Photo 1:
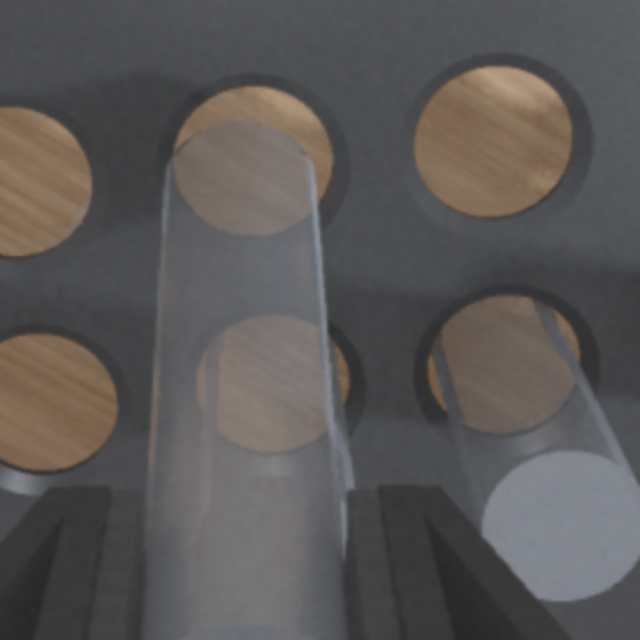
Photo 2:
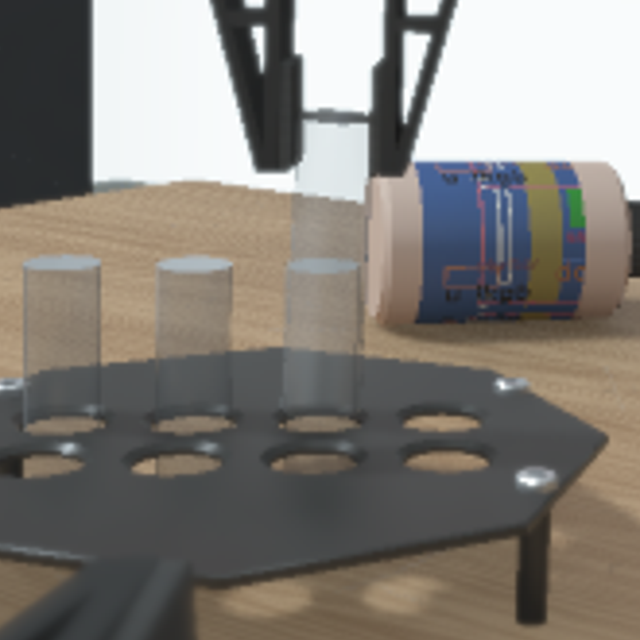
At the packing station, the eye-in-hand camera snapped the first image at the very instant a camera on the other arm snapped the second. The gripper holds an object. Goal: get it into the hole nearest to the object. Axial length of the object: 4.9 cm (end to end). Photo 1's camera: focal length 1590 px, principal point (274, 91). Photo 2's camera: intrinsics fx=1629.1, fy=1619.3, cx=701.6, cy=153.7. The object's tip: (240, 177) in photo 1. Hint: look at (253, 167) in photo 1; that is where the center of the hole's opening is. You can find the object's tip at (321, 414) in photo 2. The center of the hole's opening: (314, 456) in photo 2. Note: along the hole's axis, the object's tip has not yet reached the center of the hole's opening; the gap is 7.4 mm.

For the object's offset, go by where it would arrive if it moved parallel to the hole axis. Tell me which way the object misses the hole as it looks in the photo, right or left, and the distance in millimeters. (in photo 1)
Left, 1.1 millimeters
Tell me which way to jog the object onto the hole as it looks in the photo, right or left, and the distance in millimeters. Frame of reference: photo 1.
Right, 1.1 millimeters
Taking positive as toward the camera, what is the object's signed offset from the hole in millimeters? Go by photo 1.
+1.5 mm
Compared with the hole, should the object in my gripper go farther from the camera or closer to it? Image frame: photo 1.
It should go farther from the camera.
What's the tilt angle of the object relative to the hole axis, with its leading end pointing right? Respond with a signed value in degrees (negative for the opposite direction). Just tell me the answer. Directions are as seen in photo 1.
0
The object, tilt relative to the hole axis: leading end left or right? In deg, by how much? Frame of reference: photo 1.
0 degrees
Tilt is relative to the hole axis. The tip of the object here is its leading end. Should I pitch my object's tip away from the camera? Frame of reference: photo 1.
Yes.
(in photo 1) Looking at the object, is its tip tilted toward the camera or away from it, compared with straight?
toward
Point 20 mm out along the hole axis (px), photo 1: (254, 247)
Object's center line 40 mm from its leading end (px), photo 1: (243, 568)
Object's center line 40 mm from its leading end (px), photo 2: (333, 169)
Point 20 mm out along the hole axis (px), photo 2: (316, 335)
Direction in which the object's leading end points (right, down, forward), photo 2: [-0.01, 0.98, -0.19]
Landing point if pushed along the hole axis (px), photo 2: (320, 459)
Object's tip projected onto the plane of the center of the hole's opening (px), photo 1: (240, 150)
